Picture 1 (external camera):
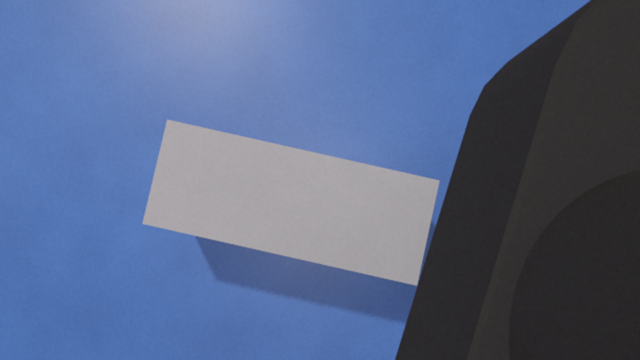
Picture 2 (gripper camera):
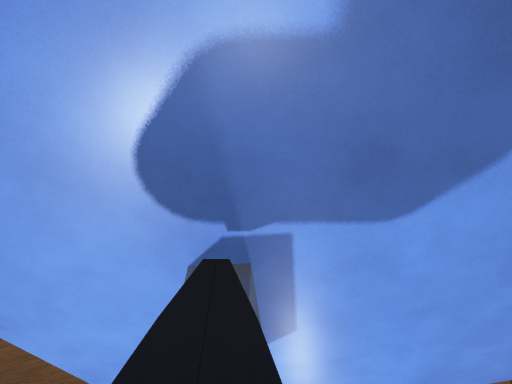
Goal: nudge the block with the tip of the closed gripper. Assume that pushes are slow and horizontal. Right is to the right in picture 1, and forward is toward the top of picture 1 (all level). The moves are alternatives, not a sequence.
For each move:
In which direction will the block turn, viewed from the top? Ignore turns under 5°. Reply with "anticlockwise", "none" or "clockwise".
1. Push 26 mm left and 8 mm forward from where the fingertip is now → none
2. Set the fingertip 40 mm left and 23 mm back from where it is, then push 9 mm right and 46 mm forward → anticlockwise
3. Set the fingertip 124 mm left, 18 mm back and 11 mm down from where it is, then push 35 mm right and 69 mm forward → clockwise
